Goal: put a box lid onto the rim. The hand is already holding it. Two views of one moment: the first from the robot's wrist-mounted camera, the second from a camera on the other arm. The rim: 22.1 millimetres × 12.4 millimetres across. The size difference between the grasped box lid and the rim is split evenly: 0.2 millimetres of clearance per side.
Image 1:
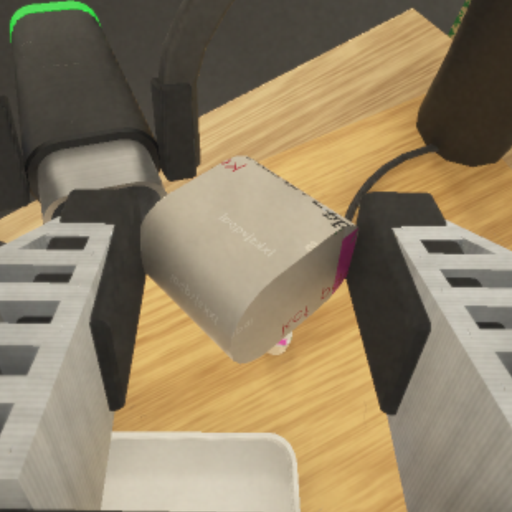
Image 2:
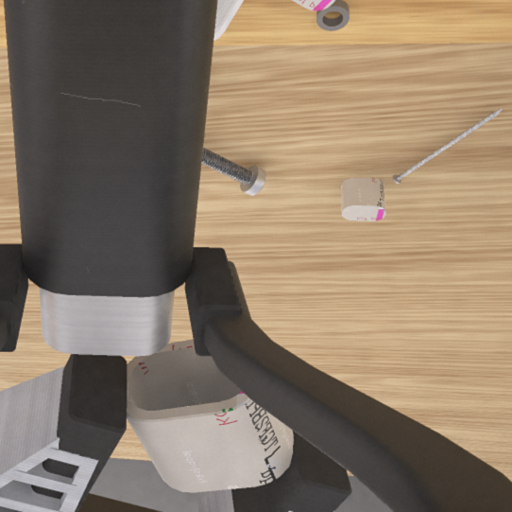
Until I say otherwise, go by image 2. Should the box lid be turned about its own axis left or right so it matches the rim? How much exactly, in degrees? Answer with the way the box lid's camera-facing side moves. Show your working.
Across its leading end, its midline runs from (116, 386) to (265, 364)
Matched to the rim, that would run from (116, 392) to (264, 358)
So it's rolled about 5° left
Final answer: right, 5°
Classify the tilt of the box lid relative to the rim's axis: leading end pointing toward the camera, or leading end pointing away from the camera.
toward
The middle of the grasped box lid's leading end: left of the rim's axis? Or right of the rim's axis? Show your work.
Leading end at (188, 375), rim at (106, 328)
Gap along the axis ≈ 8.0 mm
Pushed straight on, it lands at (192, 343)
Its miss has a component of 86.4 px right
Scale that way ≈ 5.94 px/mm
Offset = 86.4 / 5.94 = 14.5 mm
Final answer: right
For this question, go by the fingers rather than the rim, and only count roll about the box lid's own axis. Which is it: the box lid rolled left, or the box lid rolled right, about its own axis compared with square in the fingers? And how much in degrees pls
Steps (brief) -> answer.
Across its leading end, its midline runs from (116, 386) to (265, 364)
Square in the fingers, that would run from (116, 390) to (264, 360)
So it's rolled about 4° left
Final answer: left, 4°
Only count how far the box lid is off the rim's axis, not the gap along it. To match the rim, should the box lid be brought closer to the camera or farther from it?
Farther
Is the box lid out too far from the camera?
No
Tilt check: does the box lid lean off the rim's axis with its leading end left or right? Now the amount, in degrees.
left, 22°
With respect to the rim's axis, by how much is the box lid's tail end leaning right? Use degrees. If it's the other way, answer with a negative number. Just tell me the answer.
+22
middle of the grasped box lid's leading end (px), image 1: (200, 214)
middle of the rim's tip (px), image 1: (108, 216)
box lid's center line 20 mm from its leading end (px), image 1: (288, 284)
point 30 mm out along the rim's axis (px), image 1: (148, 353)
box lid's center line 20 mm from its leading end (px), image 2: (220, 441)
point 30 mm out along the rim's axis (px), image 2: (105, 439)
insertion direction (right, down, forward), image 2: [0.00, -0.80, -0.60]
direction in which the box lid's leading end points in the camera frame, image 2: [-0.37, -0.73, -0.57]
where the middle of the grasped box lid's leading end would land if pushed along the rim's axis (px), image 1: (187, 187)
